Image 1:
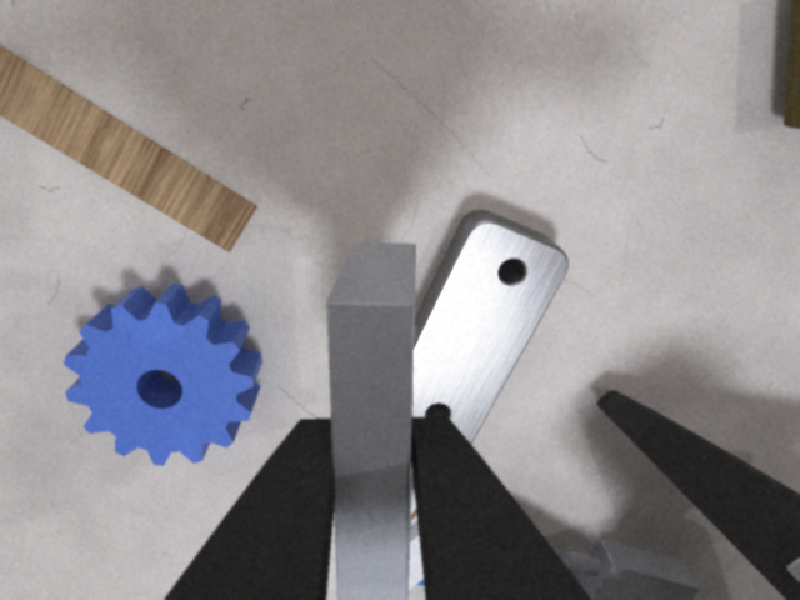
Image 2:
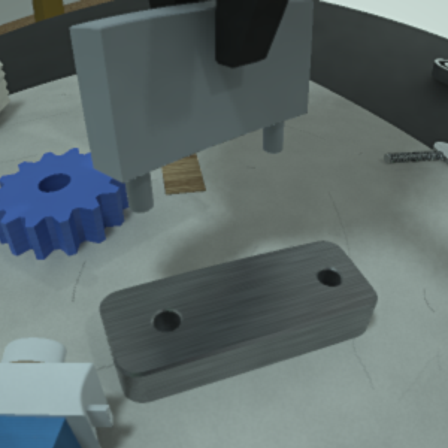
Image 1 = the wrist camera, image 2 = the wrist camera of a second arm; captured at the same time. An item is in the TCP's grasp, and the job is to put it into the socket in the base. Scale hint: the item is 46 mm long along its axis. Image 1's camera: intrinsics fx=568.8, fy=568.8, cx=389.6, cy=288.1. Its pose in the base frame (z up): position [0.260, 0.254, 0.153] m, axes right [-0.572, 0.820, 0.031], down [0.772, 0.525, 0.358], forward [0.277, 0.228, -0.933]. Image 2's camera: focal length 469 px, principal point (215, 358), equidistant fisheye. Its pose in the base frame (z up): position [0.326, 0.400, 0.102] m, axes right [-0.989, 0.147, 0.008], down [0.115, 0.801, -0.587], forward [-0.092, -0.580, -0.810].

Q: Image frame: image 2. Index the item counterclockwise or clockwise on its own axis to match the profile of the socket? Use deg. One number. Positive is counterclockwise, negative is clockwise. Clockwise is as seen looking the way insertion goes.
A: -23
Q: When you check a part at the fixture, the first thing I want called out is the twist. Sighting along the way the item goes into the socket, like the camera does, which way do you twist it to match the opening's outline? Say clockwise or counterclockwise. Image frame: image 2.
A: clockwise
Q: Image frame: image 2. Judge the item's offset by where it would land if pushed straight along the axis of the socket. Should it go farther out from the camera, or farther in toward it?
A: Farther in toward the camera, 22.7 mm.
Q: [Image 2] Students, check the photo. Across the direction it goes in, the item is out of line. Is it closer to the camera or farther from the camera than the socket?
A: Farther
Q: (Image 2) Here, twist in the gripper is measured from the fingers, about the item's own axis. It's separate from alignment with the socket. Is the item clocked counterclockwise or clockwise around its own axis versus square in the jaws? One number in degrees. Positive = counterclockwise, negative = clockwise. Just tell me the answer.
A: 0
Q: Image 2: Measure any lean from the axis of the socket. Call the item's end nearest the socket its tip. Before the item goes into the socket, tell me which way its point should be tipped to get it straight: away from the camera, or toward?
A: Away
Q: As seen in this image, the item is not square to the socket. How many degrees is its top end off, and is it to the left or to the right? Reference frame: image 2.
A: 2 degrees, to the left
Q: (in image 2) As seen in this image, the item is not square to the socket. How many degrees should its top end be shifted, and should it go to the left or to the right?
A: 2 degrees, to the right
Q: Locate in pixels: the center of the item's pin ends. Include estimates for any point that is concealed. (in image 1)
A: (388, 360)
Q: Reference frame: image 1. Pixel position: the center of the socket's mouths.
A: (473, 346)
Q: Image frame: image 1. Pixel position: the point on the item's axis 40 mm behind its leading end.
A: (373, 466)
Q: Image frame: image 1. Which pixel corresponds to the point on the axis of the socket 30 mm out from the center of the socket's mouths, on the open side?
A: (495, 406)
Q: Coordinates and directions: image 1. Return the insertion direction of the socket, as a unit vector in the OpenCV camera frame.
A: [-0.03, -0.36, 0.93]
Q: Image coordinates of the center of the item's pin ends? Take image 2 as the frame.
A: (213, 174)
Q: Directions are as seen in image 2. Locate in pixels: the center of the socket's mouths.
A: (253, 296)
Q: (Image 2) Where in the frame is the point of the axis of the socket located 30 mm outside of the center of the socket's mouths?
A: (262, 202)
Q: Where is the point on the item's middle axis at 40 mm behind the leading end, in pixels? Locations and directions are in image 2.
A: (208, 26)
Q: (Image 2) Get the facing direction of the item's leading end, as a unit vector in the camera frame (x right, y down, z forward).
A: [0.03, 0.66, 0.75]
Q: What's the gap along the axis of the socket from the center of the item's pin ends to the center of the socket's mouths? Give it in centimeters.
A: 2.27 cm
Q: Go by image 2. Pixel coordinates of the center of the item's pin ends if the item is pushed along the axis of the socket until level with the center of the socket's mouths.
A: (213, 239)
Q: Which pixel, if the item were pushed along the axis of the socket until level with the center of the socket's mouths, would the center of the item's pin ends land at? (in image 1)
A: (386, 320)
